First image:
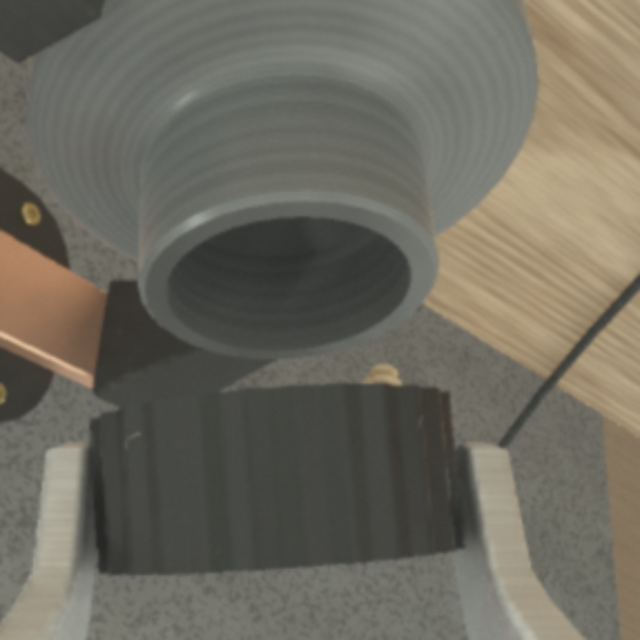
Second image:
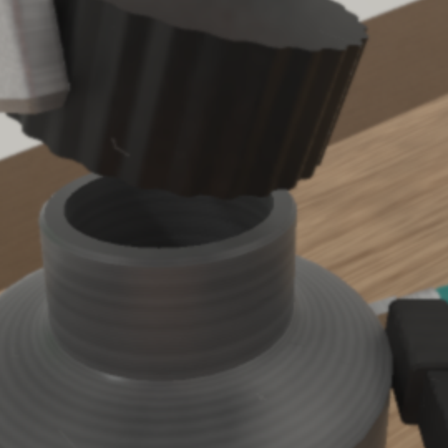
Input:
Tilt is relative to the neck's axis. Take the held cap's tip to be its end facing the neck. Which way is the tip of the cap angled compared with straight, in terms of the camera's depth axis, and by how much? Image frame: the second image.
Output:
Away from the camera, 10°

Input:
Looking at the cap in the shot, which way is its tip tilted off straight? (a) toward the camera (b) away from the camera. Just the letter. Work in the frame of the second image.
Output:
b

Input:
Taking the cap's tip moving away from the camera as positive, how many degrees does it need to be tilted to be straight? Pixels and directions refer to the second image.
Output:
-10°

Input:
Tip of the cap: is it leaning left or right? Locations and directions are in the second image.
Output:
Left.

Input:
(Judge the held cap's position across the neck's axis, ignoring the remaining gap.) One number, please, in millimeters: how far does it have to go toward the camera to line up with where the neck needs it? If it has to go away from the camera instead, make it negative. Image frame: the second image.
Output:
-4.7 mm

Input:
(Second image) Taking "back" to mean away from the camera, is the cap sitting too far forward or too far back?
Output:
too far forward

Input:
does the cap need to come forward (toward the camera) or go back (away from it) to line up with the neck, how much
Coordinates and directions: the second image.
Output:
back, 4.7 mm
